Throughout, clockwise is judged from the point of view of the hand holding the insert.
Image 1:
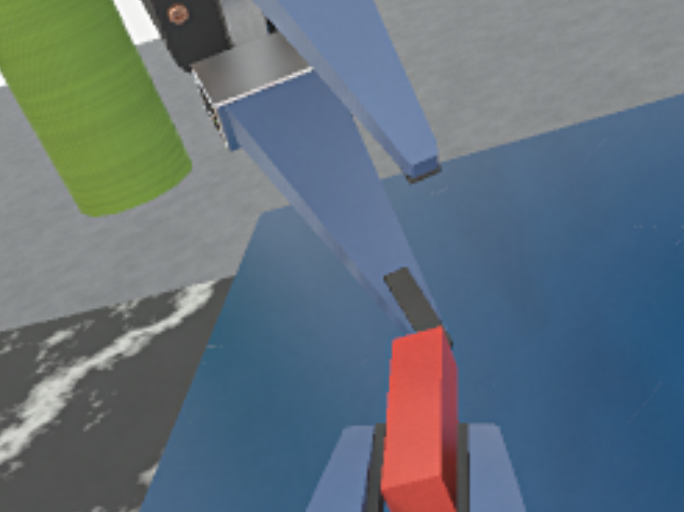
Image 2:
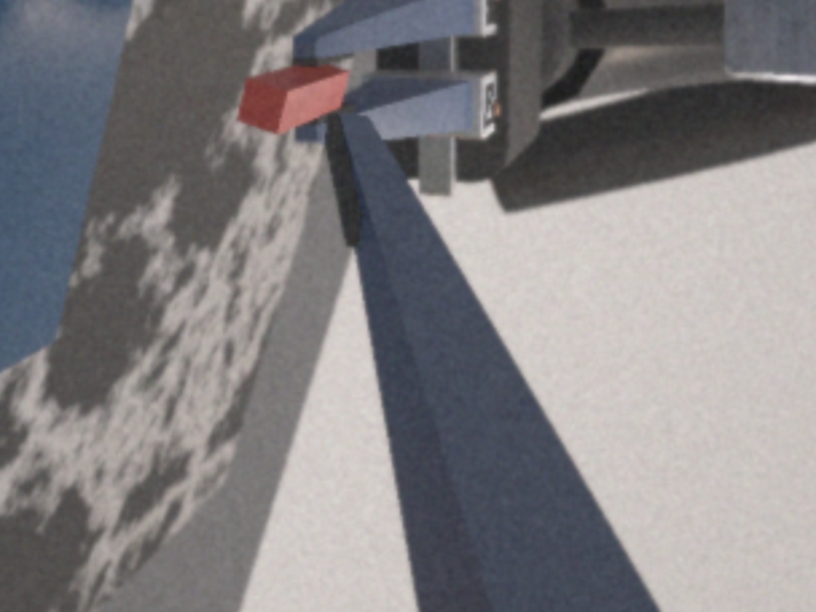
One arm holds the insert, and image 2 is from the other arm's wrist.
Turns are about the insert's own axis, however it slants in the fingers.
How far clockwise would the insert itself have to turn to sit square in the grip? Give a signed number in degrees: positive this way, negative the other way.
16.4
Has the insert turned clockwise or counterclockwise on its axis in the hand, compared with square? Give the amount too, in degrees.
16.4° counterclockwise
